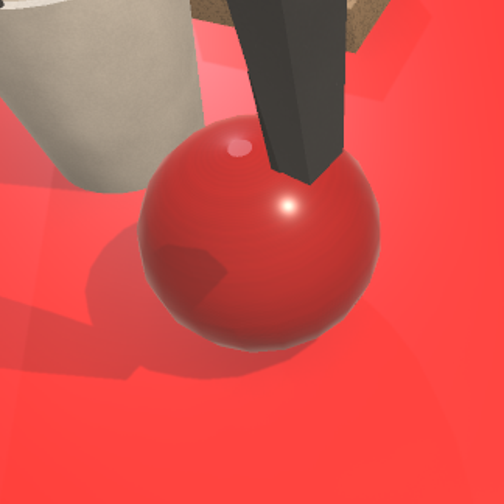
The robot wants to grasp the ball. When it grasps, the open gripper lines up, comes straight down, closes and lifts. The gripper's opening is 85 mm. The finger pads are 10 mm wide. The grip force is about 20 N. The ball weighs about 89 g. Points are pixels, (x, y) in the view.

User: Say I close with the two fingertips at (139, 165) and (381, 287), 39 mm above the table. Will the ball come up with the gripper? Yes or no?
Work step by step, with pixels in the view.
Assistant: Way in: clear.
The fingers overlap it by 27 mm from their tips.
Width at the pads: 63 mm
Once gripped, the pads press on it about 10° from head-on.
Weight: about 89 g
Center of mass: (263, 232), 2 mm horizontally from the middle of where it's gripped
The pads can hold that.
Answer: Yes
